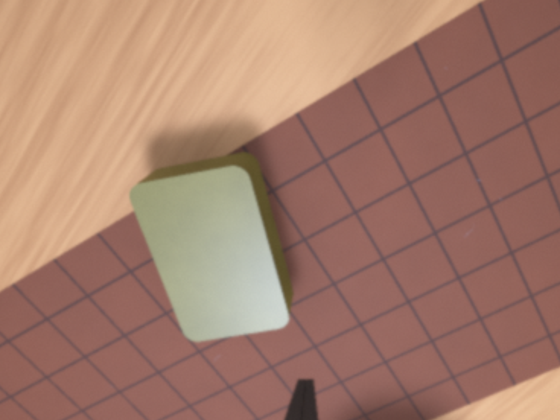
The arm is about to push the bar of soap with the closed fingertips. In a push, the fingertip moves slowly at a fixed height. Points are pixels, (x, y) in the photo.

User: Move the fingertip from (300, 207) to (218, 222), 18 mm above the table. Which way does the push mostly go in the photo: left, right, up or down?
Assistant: left

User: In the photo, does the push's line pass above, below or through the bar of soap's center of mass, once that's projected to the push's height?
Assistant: Above it

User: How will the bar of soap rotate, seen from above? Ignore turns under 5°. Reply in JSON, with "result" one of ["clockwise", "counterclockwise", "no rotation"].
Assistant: {"result": "counterclockwise"}
